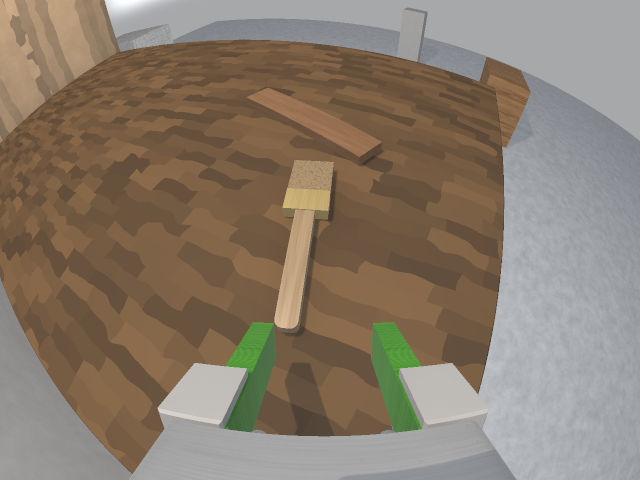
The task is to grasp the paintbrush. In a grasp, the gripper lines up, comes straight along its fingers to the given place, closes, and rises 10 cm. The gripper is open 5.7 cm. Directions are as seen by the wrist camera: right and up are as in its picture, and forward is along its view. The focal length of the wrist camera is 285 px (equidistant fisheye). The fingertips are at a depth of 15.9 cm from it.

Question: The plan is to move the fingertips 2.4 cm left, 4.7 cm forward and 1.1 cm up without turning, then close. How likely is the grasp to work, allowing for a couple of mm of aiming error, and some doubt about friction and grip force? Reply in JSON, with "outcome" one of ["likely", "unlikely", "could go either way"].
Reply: {"outcome": "likely"}
